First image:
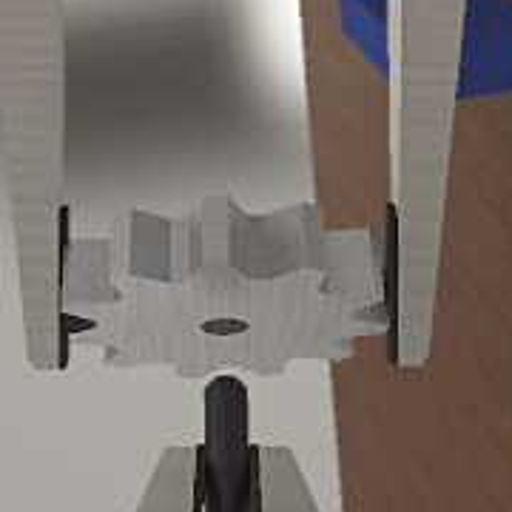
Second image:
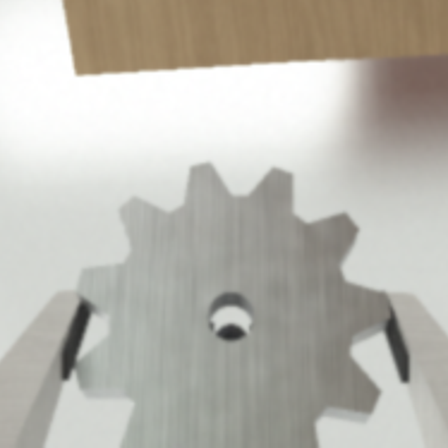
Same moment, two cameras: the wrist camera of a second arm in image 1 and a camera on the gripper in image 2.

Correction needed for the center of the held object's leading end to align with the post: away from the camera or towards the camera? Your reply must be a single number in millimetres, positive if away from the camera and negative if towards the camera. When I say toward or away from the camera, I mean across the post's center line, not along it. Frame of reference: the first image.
-0.3
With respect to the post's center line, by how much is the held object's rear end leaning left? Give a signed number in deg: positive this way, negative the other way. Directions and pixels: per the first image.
0.0
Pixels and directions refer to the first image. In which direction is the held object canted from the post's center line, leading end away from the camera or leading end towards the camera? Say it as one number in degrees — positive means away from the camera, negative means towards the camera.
0.0
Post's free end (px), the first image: (225, 378)
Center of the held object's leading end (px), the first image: (224, 326)
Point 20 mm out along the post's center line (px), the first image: (223, 252)
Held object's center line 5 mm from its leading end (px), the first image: (224, 295)
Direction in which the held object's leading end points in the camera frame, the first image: [0.02, 0.81, -0.59]
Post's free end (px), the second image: (231, 341)
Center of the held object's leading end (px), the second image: (231, 329)
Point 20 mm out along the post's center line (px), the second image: (230, 315)
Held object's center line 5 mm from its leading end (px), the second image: (230, 323)
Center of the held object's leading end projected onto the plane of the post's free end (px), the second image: (231, 339)
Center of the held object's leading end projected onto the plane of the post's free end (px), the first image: (225, 379)
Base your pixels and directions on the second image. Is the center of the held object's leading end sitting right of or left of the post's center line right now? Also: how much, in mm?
0.0 mm
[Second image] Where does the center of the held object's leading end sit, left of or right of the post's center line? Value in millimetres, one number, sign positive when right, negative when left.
0.0
